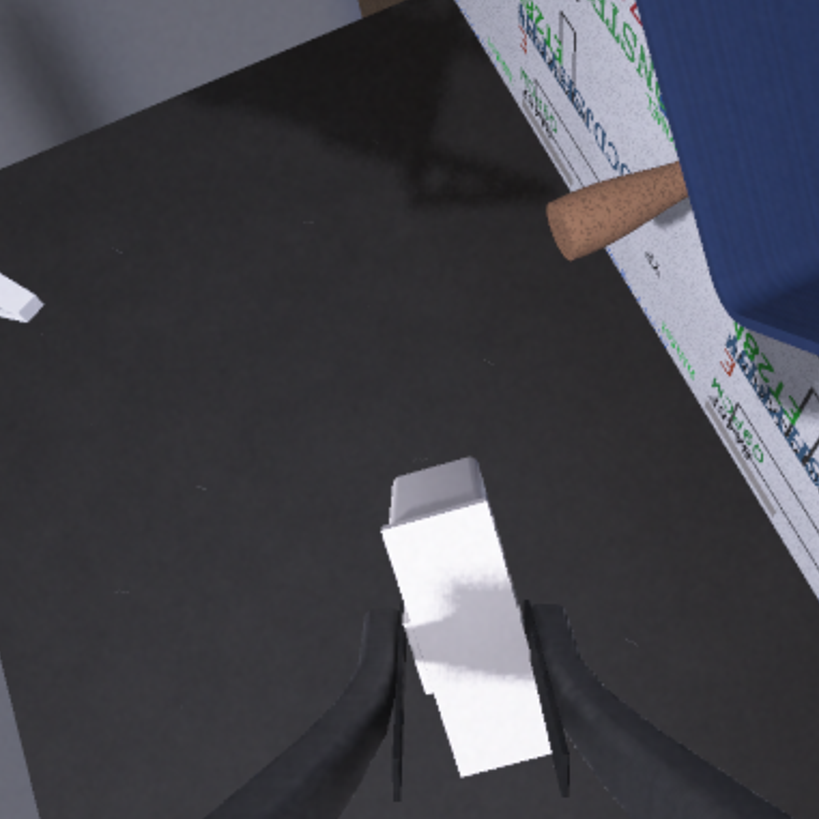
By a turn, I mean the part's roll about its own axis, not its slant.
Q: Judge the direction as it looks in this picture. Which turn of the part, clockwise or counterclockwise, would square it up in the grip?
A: Clockwise

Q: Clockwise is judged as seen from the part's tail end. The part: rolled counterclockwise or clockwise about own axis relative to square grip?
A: Counterclockwise

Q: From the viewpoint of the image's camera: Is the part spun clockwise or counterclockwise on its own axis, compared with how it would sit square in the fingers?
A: Counterclockwise
